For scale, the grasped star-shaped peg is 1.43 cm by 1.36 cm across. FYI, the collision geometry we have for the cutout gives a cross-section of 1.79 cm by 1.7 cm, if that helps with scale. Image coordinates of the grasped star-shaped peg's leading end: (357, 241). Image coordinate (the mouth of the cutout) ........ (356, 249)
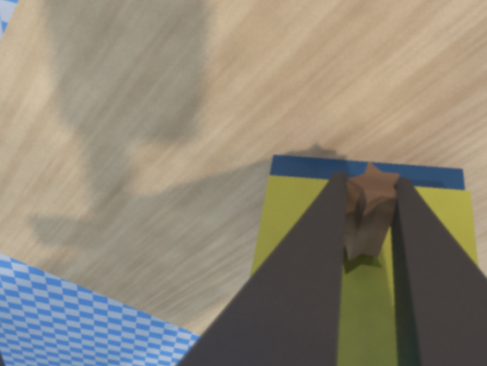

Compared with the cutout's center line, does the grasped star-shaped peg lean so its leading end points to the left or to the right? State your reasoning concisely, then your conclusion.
Leading end at (357, 241)
20 mm back along its center line: (371, 199)
If it were straight, that would be at (363, 198)
The difference has a component of 8.1 px to the right
At about 3.8 px/mm, that's 8.1 / 3.8 = 2.1 mm
Its back end leans asin(2.1 / 20) = 6° that way, so its leading end points to the left
Final answer: left
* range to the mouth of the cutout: 17.0 cm
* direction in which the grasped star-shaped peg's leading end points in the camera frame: [-0.11, 0.62, 0.78]
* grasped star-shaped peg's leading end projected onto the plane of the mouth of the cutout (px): (357, 248)
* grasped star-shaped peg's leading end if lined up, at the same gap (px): (357, 243)
